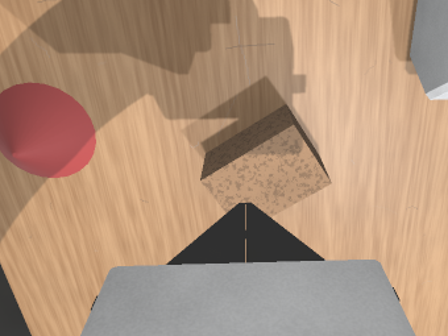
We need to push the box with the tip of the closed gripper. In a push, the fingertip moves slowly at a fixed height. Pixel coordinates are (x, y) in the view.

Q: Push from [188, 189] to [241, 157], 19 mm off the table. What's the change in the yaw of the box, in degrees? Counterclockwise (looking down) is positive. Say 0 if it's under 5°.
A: -27
